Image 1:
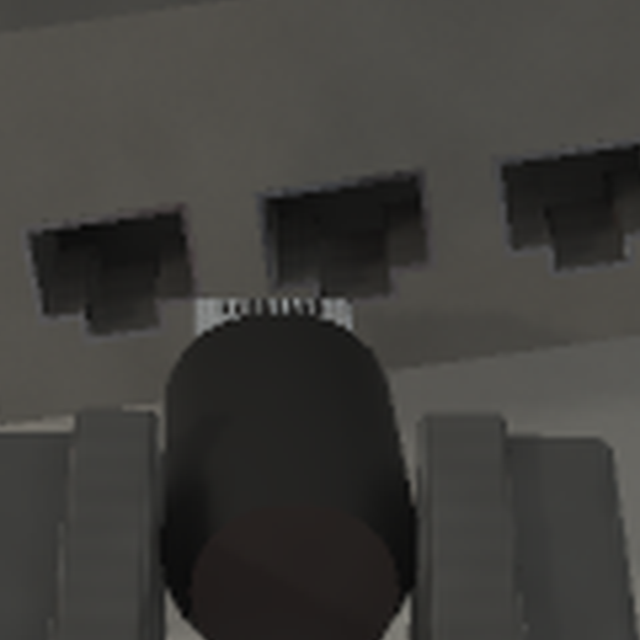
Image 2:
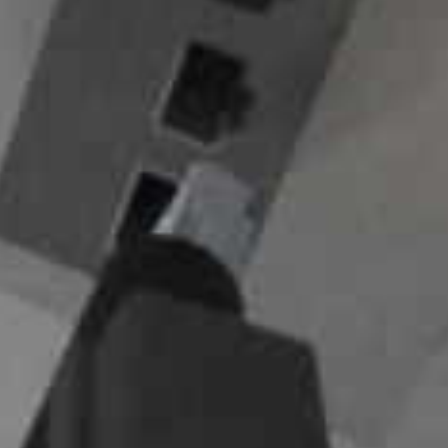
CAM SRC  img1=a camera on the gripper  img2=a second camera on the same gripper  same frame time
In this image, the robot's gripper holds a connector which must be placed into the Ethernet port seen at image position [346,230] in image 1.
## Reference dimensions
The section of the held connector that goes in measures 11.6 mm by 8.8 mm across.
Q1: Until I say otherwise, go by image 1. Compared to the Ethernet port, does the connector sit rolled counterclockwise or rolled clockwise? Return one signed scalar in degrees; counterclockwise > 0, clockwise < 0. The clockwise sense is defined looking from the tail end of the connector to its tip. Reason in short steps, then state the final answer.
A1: Across its tip, its midline runs from (194,340) to (346,339)
Matched to the Ethernet port, that would run from (195,351) to (345,327)
So it's rolled about 9° clockwise
So: -9

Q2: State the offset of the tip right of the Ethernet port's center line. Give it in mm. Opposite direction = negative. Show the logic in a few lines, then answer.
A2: Tip at (270,339), Ethernet port at (346,230)
Gap along the axis ≈ 10.2 mm
Pushed straight in, it lands at (271,290)
Its miss has a component of 77.2 px left
Scale that way ≈ 12.6 px/mm
Offset = 77.2 / 12.6 = 6.1 mm
So: -6.1

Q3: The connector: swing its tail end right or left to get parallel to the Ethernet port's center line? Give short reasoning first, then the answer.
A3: Tip at (270,339)
30 mm back along its center line: (284,487)
If it were straight, that would be at (269,516)
The difference has a component of 16.7 px right
At about 15.25 px/mm, that's 16.7 / 15.25 = 1.1 mm
Its tail end leans asin(1.1 / 30) = 2° that way, so its tip points left
So: left

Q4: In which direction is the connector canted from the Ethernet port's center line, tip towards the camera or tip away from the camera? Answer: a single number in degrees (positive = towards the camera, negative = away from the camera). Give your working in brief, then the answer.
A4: If it were straight, the connector would be seen about 23° from end-on
It's seen about 19° from end-on
Its tail end leans 23 - 19 = 4° towards the camera, so its tip points away from the camera
So: -4

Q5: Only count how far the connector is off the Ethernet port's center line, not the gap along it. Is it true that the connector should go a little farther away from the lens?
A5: No

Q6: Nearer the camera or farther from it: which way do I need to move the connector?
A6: Nearer the camera.
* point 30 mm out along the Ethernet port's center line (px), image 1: (356,384)
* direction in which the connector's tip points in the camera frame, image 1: [-0.05, -0.35, 0.93]
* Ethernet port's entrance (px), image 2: (202,94)
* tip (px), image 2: (201,210)
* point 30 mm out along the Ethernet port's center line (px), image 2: (147,280)
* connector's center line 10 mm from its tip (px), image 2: (180,269)
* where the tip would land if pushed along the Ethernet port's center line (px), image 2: (216,152)
